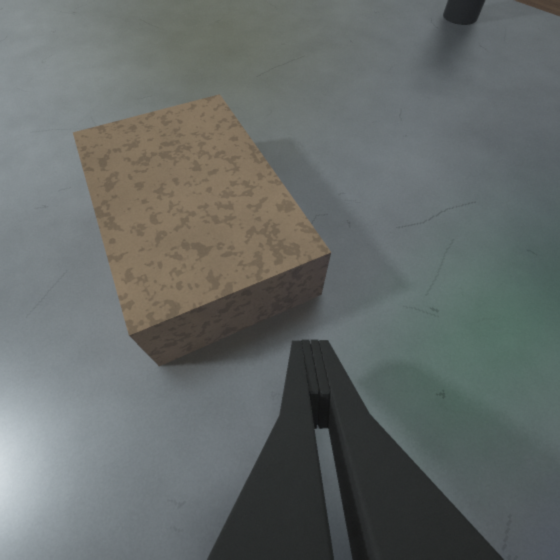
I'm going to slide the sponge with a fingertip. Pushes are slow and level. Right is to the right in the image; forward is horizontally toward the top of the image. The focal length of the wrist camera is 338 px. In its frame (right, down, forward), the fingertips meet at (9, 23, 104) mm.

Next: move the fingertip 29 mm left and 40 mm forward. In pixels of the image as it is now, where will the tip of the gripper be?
(226, 248)

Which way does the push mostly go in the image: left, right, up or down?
up

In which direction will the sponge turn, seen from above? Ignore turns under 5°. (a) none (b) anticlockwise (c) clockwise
a

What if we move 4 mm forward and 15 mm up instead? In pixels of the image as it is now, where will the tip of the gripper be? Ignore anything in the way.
(313, 323)

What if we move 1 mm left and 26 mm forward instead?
(303, 282)
